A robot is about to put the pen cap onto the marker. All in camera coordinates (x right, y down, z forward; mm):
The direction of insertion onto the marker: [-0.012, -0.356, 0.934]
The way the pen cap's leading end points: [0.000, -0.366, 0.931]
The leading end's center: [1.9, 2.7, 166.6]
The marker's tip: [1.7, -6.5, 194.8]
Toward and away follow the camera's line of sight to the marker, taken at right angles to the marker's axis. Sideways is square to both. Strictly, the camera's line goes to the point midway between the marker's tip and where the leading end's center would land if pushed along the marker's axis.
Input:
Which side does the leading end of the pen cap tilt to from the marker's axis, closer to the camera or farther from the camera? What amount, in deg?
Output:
0.5 degrees closer
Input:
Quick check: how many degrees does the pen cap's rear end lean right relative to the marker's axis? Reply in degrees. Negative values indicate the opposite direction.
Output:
-0.8
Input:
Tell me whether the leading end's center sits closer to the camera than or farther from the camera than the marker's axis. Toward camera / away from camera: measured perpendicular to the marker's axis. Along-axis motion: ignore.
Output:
closer
